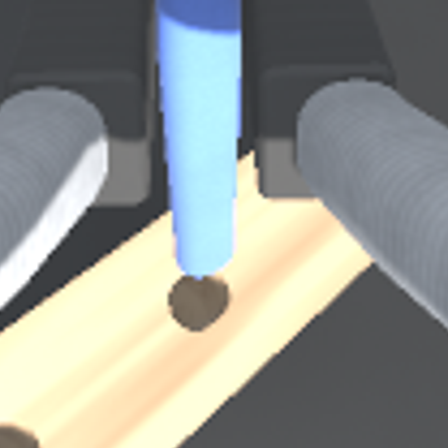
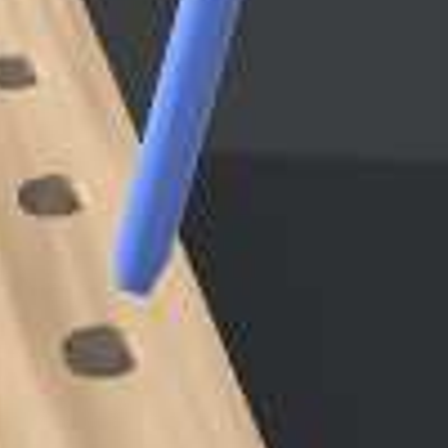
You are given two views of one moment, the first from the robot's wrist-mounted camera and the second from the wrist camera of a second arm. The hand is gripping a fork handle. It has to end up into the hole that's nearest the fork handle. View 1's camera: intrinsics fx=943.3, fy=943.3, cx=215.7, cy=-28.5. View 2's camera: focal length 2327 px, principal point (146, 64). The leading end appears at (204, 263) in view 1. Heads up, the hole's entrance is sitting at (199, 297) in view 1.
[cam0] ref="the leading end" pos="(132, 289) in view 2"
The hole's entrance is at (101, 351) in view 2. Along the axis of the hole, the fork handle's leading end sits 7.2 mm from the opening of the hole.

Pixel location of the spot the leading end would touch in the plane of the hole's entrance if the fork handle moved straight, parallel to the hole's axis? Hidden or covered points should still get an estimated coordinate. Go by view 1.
(184, 276)
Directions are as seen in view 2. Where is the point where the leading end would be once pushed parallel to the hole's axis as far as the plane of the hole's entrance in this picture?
(135, 346)
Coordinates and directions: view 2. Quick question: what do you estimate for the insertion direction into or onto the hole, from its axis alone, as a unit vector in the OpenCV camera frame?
[0.04, 0.90, 0.43]
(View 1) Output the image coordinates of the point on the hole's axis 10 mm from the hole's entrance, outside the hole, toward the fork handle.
(229, 280)
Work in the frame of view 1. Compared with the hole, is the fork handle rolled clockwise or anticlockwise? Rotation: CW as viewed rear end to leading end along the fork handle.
clockwise
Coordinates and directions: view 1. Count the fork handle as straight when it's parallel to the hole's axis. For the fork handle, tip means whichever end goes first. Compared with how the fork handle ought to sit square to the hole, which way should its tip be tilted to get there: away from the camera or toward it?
Toward it
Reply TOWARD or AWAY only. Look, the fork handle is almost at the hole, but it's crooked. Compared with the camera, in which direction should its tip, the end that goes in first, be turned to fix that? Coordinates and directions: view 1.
TOWARD
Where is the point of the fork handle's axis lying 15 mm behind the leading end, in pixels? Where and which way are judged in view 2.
(168, 155)
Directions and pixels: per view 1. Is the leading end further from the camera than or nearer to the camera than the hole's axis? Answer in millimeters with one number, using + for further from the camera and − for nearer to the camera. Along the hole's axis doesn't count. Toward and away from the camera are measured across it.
-1
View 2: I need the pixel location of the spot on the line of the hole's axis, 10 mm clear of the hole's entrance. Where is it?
(96, 271)
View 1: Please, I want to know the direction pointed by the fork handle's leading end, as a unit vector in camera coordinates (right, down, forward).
[0.00, 0.63, 0.78]
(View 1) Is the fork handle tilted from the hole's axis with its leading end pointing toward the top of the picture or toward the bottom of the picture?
down
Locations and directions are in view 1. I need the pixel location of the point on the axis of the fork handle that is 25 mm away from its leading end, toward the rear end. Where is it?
(203, 186)
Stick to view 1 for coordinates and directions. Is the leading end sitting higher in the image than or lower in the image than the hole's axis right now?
higher
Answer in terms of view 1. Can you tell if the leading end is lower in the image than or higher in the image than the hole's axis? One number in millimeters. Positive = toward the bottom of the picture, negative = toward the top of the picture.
-4
